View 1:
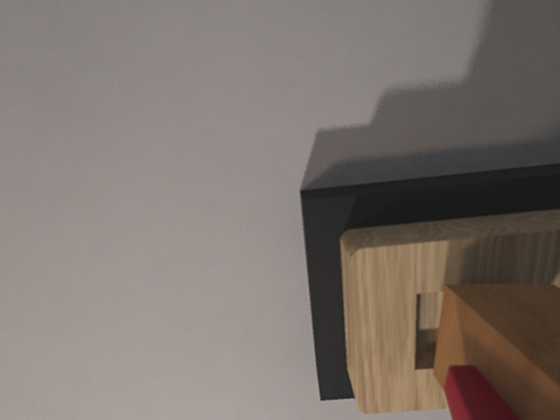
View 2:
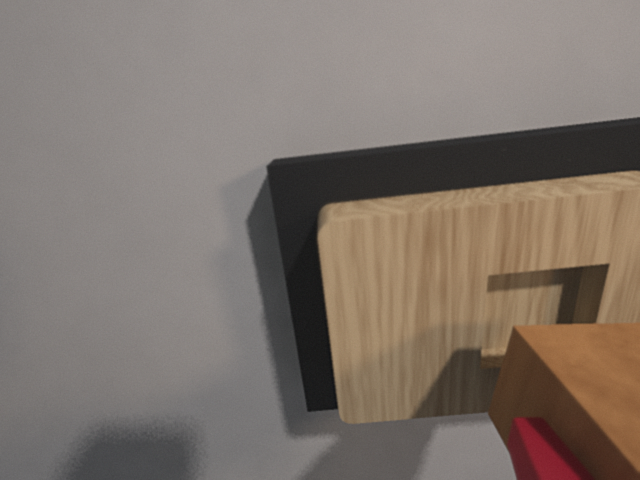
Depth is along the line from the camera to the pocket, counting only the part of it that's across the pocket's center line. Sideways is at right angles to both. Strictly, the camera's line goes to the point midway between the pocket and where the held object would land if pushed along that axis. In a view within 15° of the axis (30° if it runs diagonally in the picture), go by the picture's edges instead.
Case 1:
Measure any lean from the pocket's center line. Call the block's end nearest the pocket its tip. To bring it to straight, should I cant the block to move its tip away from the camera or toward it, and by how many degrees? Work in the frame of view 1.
Tip toward the camera, 3°
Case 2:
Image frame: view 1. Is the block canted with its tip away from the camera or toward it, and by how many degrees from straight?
Tip away from the camera, 3°
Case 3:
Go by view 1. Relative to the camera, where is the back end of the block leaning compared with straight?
Toward the camera
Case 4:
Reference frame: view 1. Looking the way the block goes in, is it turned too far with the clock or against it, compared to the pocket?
With it
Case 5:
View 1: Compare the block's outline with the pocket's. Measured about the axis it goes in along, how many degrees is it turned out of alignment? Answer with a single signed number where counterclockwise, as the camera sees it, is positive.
-5 degrees
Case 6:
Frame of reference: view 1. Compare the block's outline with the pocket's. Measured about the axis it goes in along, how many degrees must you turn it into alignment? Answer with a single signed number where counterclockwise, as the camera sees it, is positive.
+5 degrees
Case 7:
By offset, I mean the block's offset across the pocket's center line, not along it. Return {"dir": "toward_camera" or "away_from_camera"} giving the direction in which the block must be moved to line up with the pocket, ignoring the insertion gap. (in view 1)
{"dir": "away_from_camera"}
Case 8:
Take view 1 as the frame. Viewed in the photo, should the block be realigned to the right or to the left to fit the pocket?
Left
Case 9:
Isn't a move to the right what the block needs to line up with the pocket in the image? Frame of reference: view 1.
No
